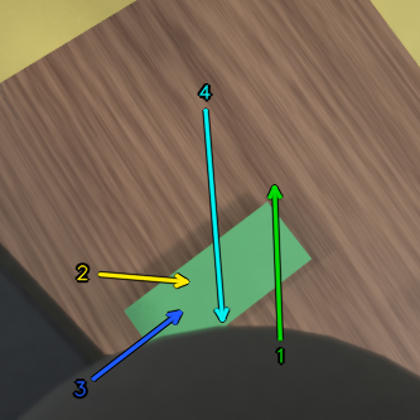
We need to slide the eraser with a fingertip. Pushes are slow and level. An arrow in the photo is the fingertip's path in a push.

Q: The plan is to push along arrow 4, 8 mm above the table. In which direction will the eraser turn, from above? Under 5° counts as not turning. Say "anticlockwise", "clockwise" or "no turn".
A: clockwise
